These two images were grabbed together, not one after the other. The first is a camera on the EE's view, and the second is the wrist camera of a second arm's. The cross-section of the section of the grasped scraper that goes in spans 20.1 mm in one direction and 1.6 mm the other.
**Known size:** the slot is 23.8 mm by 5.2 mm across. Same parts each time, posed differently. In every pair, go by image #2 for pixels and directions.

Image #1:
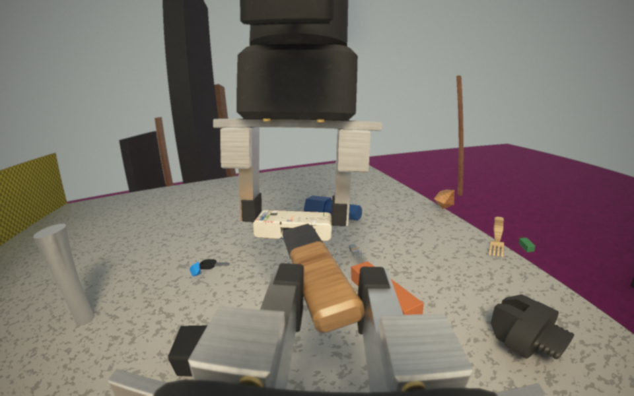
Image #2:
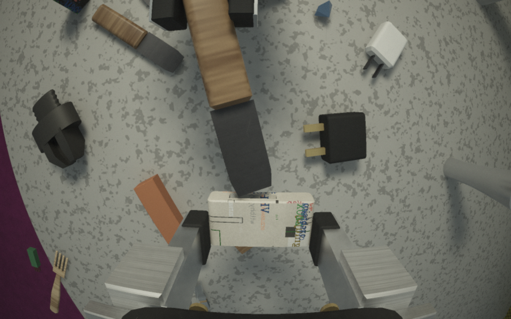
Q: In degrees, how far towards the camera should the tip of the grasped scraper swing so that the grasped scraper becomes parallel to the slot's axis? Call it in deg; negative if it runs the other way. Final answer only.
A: 0
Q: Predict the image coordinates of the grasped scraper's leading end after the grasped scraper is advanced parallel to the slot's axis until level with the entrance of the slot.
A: [254, 200]
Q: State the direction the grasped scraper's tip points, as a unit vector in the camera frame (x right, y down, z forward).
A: [0.24, 0.93, 0.26]

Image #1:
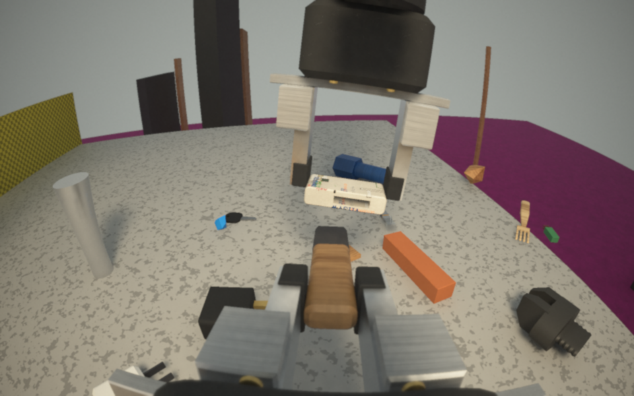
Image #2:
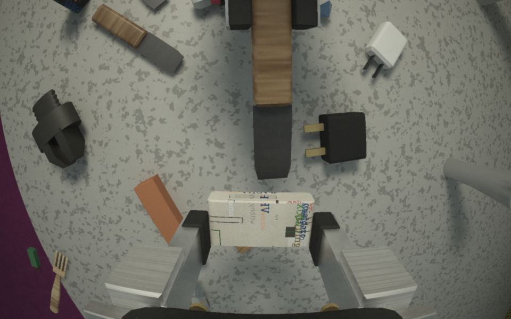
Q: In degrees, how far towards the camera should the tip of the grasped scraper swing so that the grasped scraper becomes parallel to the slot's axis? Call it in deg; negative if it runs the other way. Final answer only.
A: 9
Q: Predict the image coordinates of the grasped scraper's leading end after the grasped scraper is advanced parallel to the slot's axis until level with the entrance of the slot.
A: [272, 183]
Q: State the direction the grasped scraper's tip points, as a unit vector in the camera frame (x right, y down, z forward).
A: [0.03, 0.91, 0.41]

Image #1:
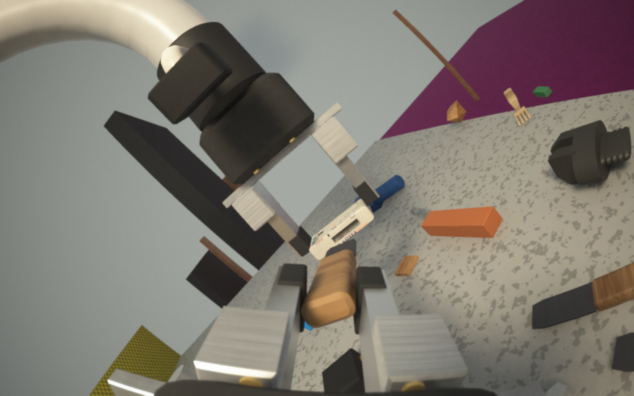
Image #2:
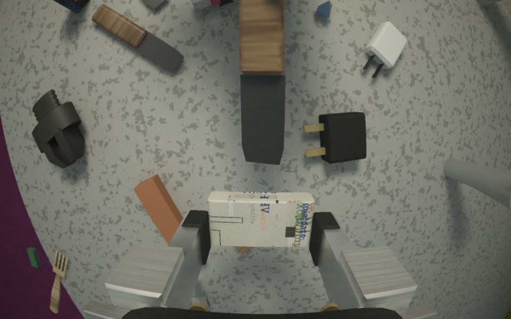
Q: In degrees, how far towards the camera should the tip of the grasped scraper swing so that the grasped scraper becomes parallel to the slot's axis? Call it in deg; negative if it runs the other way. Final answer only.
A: 7
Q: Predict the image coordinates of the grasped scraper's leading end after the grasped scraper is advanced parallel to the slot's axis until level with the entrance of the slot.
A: [261, 196]
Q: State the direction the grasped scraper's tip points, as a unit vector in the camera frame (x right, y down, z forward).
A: [0.01, 0.92, 0.39]
